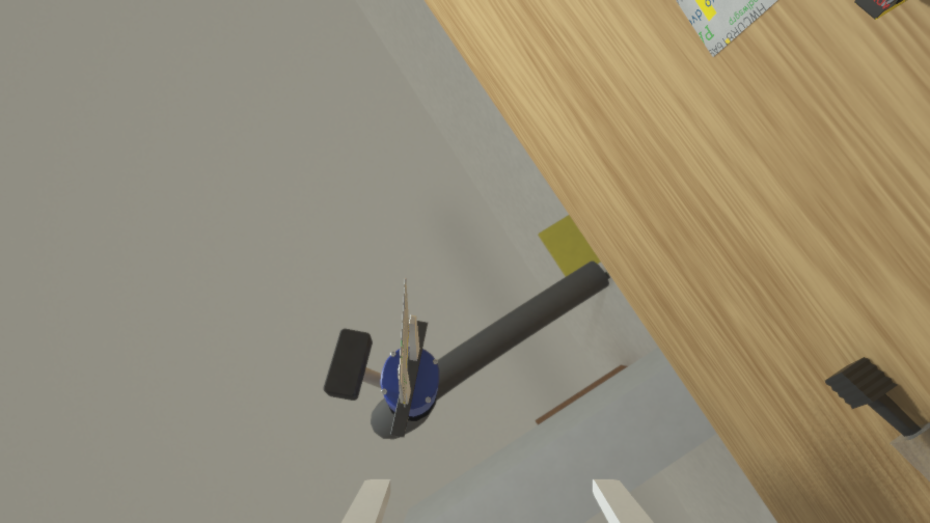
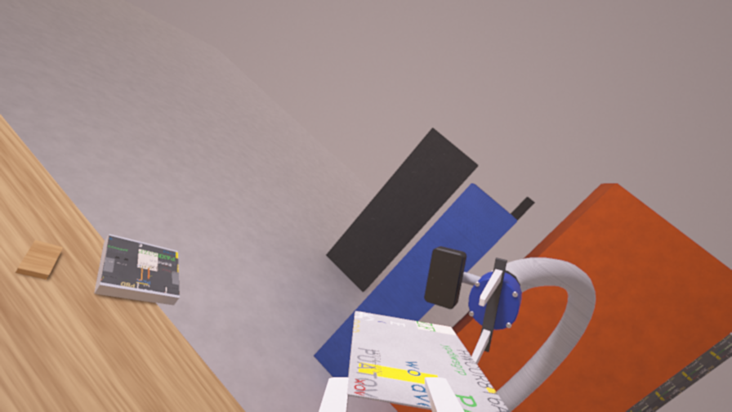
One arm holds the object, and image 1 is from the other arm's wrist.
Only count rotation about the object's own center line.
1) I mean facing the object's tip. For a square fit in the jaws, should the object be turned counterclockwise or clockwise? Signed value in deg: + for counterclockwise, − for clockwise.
-10
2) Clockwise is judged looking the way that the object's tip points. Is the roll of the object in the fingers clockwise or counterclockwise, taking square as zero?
Clockwise
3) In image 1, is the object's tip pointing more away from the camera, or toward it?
Toward
